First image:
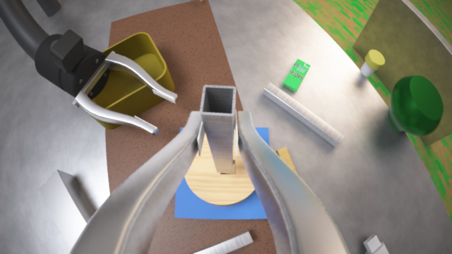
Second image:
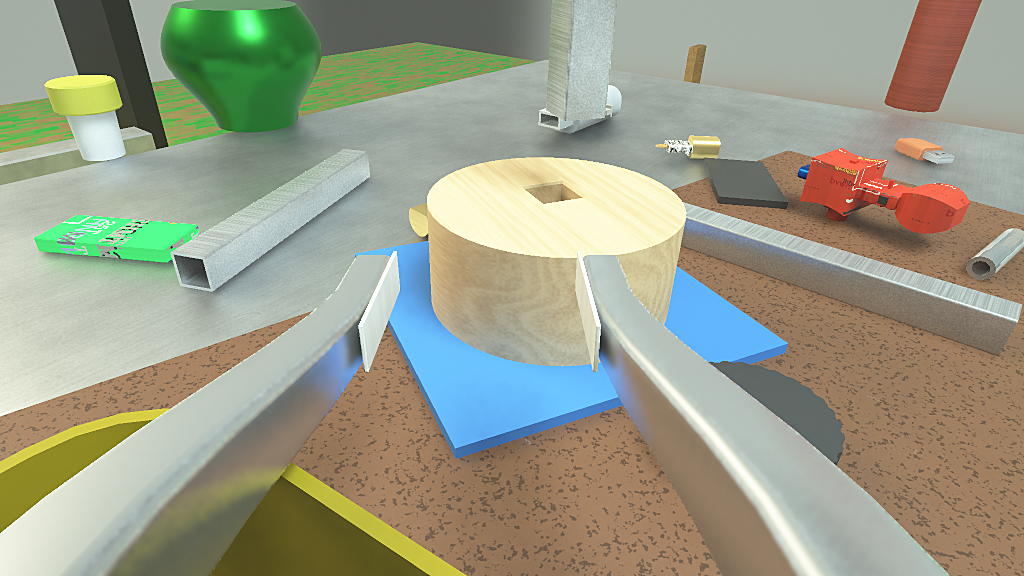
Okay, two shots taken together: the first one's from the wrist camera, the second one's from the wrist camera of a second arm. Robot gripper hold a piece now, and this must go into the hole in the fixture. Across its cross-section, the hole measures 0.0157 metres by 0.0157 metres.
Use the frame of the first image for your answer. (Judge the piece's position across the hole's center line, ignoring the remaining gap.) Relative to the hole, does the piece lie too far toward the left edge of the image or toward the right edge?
It lies too far toward the left edge.

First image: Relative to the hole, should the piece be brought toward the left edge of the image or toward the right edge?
It should be brought toward the right edge.

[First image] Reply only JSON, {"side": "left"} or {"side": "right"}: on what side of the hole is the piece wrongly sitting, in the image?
{"side": "left"}

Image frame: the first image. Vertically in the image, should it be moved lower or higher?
Higher

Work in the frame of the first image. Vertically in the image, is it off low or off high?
Low

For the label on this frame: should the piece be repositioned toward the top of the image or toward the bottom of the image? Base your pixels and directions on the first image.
Top

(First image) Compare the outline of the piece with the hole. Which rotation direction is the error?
Clockwise

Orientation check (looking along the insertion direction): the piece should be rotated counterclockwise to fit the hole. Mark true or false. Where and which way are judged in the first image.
True

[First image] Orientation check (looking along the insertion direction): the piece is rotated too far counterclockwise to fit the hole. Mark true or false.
False

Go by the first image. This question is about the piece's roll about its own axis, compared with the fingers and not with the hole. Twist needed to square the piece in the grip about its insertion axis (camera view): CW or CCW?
CCW

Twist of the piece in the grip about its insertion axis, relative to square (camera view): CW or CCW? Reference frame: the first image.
CW
